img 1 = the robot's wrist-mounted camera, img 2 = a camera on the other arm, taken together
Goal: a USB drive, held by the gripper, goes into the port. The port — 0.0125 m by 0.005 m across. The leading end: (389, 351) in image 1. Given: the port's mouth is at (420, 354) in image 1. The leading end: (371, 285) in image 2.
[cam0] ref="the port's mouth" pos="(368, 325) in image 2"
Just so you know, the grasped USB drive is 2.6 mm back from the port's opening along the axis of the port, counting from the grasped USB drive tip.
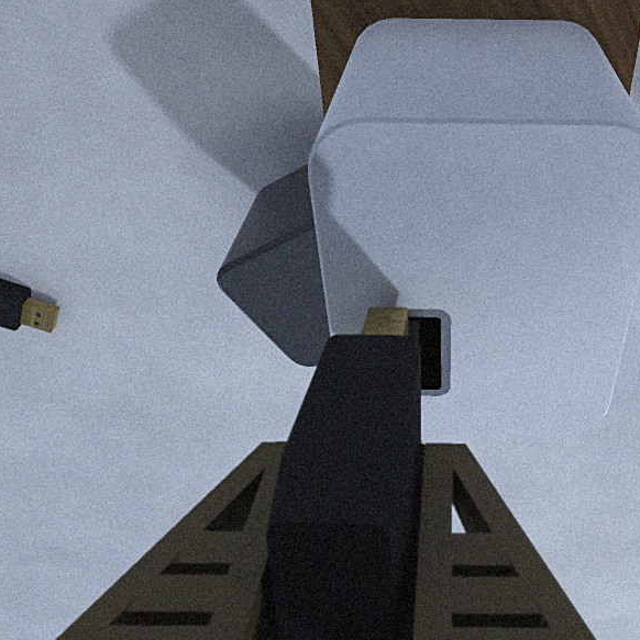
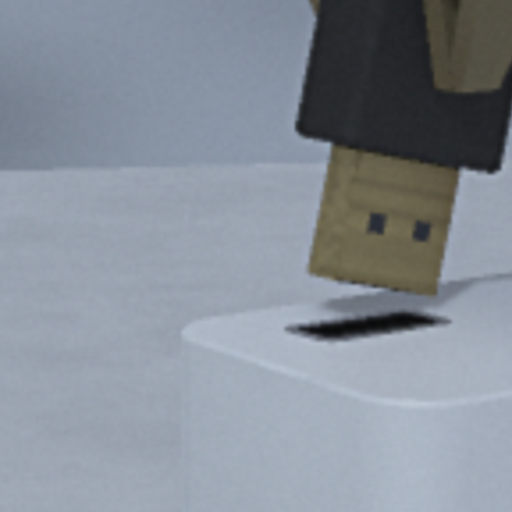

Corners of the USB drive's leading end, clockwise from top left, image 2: (304, 273), (406, 290), (437, 297), (335, 281)
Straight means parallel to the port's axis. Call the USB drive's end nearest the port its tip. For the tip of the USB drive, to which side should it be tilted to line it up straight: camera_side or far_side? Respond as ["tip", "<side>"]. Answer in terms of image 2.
["tip", "far_side"]
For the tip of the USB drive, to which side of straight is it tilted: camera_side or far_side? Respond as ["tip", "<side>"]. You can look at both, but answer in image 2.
["tip", "camera_side"]
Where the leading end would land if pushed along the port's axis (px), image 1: (391, 336)
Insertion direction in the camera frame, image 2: [0.01, 0.98, 0.17]
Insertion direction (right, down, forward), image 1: [0.00, -0.58, 0.82]
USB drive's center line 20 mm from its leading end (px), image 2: (414, 68)
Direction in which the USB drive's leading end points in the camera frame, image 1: [0.01, -0.36, 0.93]
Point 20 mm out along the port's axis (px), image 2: (370, 102)
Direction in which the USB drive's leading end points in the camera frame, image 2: [-0.19, 0.98, 0.03]
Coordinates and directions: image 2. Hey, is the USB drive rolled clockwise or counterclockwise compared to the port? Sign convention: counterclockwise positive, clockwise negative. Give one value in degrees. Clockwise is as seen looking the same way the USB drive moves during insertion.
0
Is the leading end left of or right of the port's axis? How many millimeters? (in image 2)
Right, 0.3 mm
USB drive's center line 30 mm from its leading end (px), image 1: (345, 564)
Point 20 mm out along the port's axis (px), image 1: (411, 501)
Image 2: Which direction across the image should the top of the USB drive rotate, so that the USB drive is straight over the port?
Left
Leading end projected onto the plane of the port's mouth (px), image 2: (371, 314)
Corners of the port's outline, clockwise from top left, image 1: (398, 316), (441, 316), (441, 389), (402, 389)
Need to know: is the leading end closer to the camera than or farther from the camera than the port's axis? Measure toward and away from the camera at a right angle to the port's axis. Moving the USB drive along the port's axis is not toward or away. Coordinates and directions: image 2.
Farther
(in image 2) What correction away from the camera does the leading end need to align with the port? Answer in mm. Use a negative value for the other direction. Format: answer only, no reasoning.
-4.6
